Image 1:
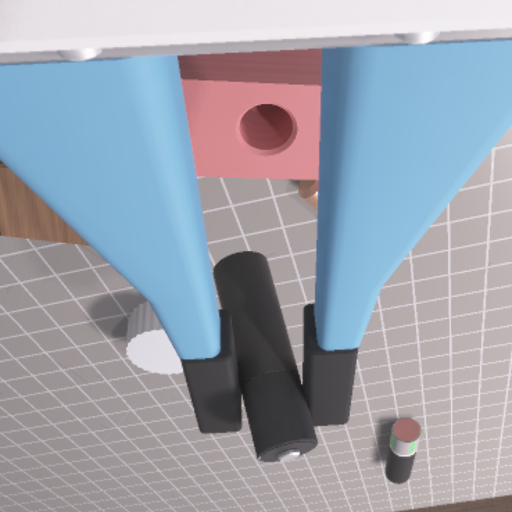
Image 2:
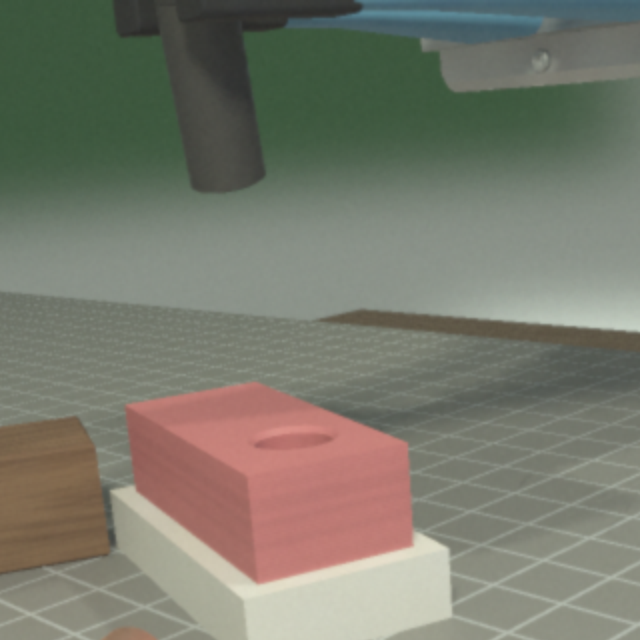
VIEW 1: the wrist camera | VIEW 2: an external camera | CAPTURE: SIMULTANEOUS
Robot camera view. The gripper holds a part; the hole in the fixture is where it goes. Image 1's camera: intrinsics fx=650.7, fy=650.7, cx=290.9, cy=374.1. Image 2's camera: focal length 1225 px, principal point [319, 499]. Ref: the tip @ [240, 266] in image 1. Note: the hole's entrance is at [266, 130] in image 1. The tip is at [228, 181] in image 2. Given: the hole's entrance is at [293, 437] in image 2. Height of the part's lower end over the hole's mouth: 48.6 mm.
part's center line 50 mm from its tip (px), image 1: [288, 452]
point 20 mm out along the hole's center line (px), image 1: [270, 176]
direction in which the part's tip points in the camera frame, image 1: [-0.25, -0.90, 0.36]
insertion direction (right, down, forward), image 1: [-0.07, -0.84, 0.54]
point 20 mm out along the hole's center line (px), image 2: [284, 335]
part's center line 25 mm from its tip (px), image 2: [203, 43]
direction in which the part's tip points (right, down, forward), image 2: [0.14, 0.84, 0.52]
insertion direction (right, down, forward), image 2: [0.08, 0.95, 0.30]
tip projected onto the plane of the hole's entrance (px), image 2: [253, 432]
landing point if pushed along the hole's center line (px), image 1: [235, 142]
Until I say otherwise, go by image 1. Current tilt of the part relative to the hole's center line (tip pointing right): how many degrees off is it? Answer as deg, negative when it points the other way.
-10
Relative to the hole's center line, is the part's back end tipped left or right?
right
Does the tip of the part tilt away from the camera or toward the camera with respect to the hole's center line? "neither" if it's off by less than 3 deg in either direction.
toward
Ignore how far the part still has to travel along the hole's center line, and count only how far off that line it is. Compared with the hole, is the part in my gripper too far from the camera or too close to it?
It's too far from the camera.
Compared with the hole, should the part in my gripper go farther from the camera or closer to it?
It should go closer to the camera.
